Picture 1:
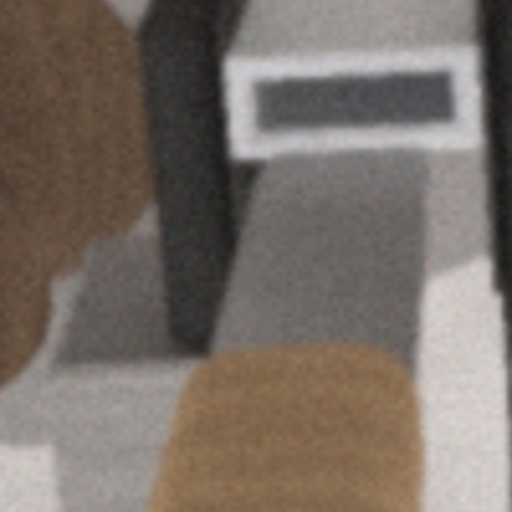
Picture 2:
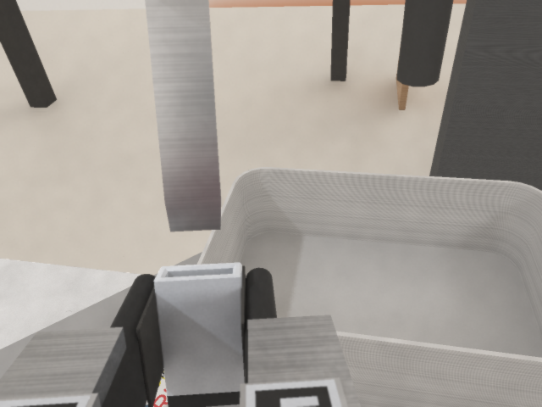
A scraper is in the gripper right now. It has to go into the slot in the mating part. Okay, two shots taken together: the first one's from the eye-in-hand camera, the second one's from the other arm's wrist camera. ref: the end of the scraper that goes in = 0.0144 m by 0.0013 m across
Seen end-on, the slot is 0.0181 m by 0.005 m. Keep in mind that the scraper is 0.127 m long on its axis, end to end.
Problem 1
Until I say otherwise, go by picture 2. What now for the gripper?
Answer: It's lined up and straight, so guide it straight in.

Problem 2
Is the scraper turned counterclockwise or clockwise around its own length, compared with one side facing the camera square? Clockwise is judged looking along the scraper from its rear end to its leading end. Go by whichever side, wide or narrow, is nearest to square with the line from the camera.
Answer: clockwise

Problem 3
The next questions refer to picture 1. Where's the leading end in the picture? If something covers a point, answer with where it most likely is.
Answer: (348, 152)

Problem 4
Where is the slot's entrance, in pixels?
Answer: (354, 103)

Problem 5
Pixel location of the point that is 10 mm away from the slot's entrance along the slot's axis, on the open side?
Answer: (348, 137)

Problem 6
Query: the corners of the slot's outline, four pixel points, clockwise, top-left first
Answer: (252, 81), (452, 72), (455, 125), (256, 135)

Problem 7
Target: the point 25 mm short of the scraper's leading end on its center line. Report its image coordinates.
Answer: (332, 253)

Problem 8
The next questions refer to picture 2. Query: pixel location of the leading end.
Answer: (195, 230)

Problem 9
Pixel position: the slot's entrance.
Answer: (199, 270)

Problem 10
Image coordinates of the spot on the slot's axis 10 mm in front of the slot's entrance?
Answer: (196, 235)

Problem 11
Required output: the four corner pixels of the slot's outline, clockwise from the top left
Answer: (167, 268), (233, 265), (232, 272), (163, 276)

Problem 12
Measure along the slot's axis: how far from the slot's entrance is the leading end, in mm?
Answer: 11.8 mm

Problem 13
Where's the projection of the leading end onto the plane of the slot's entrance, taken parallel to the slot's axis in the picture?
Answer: (199, 271)

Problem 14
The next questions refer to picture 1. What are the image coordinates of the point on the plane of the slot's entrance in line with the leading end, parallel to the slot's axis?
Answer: (355, 112)
